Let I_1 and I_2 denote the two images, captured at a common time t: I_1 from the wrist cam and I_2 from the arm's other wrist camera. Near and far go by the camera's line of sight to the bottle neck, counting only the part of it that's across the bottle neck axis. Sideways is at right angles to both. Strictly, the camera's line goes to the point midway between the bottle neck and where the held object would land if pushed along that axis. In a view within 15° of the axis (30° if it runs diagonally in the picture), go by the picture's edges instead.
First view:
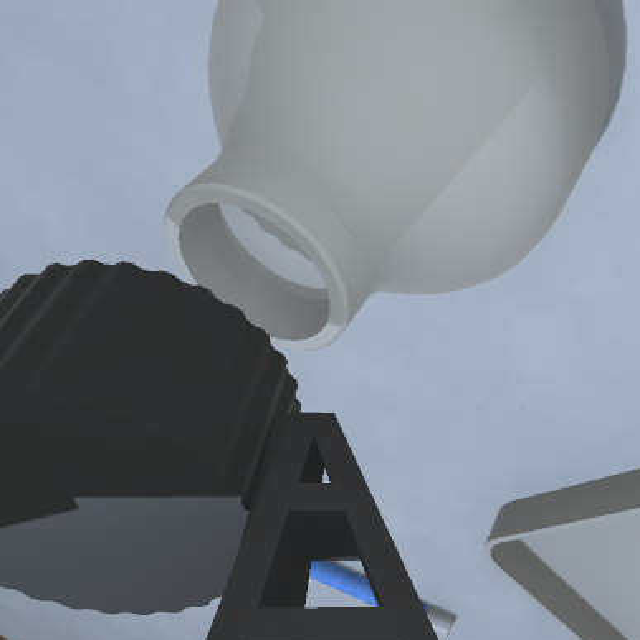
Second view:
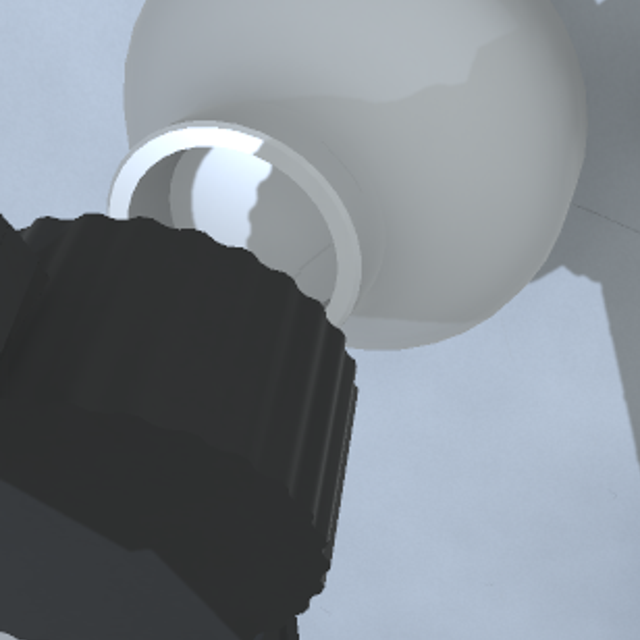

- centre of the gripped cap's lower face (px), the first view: [150, 386]
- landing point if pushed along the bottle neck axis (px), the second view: [267, 268]
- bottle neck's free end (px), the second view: [233, 250]
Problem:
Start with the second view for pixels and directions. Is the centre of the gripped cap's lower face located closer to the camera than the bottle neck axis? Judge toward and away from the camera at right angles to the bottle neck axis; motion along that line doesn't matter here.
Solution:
yes
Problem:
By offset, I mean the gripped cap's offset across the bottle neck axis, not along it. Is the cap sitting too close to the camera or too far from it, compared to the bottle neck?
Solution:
Too close
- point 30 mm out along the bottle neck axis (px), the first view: [117, 426]
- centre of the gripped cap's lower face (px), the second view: [163, 367]
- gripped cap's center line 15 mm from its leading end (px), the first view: [100, 481]
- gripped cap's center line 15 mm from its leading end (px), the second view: [117, 496]
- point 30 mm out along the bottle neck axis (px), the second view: [90, 369]
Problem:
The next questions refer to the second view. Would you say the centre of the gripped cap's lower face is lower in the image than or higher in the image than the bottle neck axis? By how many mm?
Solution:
3.9 mm lower
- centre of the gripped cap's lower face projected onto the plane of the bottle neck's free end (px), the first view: [264, 262]
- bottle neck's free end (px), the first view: [254, 277]
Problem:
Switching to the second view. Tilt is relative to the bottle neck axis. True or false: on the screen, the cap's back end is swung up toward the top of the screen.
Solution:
False
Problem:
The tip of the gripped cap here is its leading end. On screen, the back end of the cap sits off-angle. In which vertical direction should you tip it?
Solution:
Up
